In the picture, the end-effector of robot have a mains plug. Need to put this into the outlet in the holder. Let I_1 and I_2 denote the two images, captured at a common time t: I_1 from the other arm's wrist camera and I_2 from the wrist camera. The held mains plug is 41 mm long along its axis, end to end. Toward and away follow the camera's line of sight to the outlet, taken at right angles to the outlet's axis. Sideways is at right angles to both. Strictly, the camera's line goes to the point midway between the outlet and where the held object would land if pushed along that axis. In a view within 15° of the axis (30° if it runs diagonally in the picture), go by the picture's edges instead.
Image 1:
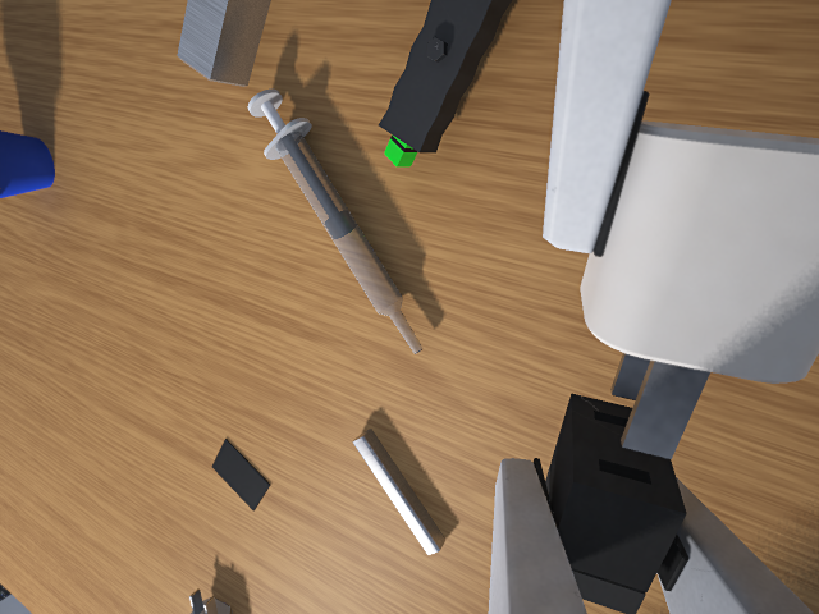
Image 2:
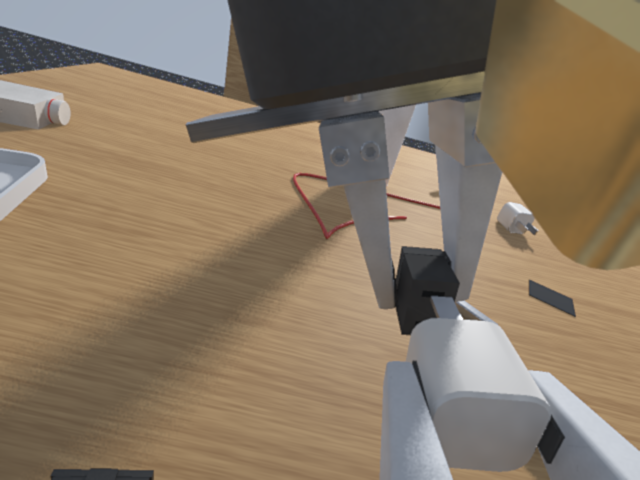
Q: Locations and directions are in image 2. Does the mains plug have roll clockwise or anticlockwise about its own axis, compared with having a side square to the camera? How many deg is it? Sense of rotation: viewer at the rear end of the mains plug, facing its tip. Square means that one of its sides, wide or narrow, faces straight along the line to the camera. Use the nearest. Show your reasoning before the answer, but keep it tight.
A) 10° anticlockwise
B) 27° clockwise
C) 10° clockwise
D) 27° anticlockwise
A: Across its tip, its midline runs from (426,314) to (447,315)
Square to the camera, that would run from (427,318) to (446,311)
So it's rolled about 27° clockwise
So: B
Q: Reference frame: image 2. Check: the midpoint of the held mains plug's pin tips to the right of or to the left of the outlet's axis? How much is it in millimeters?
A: Right, 1.7 mm
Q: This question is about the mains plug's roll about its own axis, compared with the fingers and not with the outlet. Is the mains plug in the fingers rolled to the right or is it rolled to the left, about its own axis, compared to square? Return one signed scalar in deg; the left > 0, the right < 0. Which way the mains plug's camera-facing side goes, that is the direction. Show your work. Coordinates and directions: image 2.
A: Across its tip, its midline runs from (426,314) to (447,315)
Square in the fingers, that would run from (426,314) to (447,315)
So it's rolled about 0°
So: 0
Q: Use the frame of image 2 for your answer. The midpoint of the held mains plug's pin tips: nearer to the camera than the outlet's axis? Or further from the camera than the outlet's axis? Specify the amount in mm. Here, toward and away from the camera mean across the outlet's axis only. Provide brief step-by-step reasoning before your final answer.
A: Image 2: tip at (437,314), outlet at (429,310)
Image 1: tip at (637,422), outlet at (620,444)
Let g be the gap along the axis, d the offset away from image 2's camera, and s the offset to the right in image 2
s ≈ 1.7 mm
In image 2 it looks 2.1 mm out along the axis: 0.63 g + 0.78 d - 0.01 s = 2.1
In image 1 it looks 1.1 mm across the axis (right is positive): -0.7 d - 0.71 s = 1.1
Solving: g = 7.4 mm, d = -3.3 mm
So: Nearer, 3.3 mm
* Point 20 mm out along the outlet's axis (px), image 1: (659,339)
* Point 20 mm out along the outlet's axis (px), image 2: (444,352)
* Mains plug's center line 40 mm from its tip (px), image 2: (482,432)
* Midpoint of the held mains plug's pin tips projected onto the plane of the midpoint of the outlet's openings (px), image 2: (431,300)
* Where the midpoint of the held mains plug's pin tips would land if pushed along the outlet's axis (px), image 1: (622,459)
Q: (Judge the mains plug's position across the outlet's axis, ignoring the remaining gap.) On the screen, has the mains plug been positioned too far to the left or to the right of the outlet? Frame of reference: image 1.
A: It has been positioned too far to the right.
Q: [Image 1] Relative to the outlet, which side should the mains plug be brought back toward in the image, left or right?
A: Left
